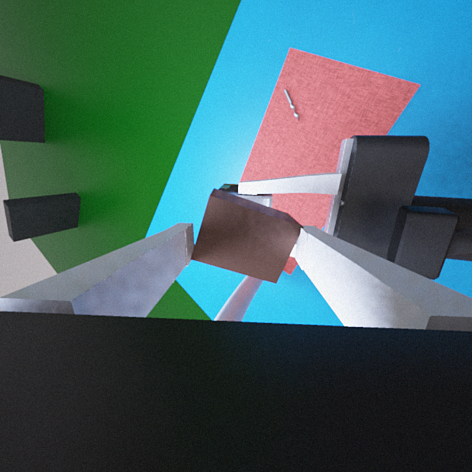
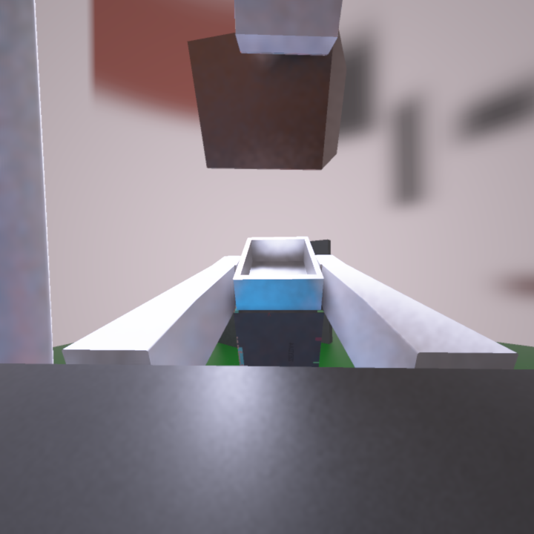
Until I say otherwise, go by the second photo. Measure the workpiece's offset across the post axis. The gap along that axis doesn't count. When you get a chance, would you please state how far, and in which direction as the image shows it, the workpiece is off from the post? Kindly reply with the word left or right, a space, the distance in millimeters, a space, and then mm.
right 2.5 mm

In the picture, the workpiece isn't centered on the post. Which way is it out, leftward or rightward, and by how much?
Rightward, 2.5 mm

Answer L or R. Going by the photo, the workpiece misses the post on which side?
R

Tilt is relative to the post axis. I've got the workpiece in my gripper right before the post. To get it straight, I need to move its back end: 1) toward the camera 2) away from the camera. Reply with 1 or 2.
2

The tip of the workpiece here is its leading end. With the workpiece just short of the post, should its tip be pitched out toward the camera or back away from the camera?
Out toward the camera
